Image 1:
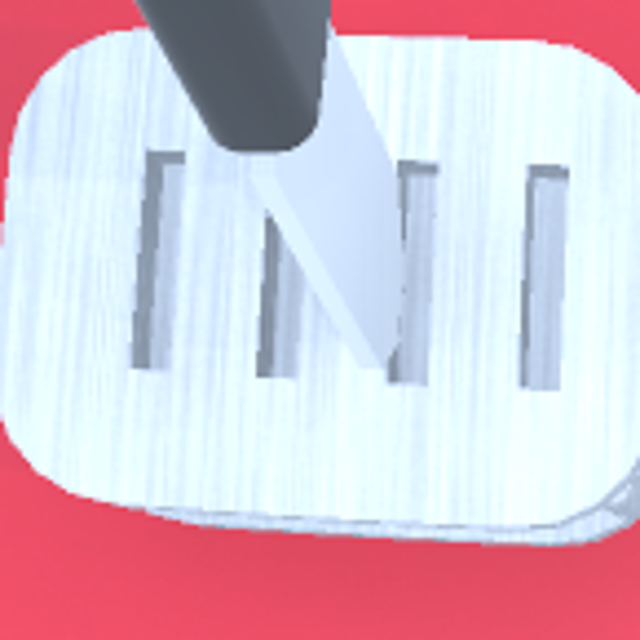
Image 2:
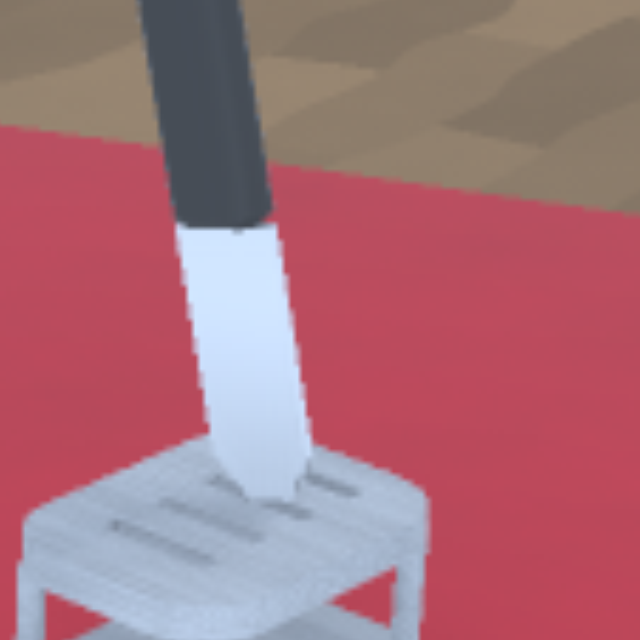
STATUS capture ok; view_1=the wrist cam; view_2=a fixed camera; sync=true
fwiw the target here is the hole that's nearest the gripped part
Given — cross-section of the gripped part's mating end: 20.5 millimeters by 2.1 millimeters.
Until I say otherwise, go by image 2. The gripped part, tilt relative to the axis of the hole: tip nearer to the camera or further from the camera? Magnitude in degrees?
7° nearer

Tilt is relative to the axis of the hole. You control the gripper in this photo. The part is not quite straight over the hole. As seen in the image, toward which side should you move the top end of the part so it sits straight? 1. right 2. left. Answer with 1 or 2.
1

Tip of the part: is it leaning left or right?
Right.

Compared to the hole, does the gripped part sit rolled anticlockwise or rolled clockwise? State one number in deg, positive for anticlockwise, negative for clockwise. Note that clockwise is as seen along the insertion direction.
+2

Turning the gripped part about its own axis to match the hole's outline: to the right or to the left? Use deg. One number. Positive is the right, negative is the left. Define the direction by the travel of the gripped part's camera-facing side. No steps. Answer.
-2

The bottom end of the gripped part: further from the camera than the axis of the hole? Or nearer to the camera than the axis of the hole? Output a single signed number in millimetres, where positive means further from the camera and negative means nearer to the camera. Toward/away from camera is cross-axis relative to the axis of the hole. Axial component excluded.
-3.0

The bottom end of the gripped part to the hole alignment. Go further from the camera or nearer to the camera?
further
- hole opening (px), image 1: (411, 272)
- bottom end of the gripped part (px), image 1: (396, 302)
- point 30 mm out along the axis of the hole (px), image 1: (352, 216)
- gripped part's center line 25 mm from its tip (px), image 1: (341, 194)
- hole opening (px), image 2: (259, 497)
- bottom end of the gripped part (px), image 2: (270, 499)
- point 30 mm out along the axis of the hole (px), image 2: (269, 339)
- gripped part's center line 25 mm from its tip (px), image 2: (247, 362)
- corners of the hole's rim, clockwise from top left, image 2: (201, 481), (217, 474), (317, 514), (302, 521)
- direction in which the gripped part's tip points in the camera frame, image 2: [0.20, 0.94, 0.28]
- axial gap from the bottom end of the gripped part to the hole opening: 1.2 mm
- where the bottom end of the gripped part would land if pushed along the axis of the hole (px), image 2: (269, 505)
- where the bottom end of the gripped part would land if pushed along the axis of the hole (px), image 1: (398, 304)
